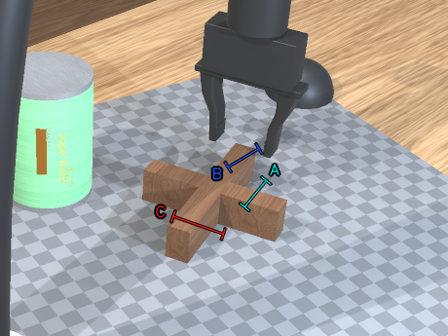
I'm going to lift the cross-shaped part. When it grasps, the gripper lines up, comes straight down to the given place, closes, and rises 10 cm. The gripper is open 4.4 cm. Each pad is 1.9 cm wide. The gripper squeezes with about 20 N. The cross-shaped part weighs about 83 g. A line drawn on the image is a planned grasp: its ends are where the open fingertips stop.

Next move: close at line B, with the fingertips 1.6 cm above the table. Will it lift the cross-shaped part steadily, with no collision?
No
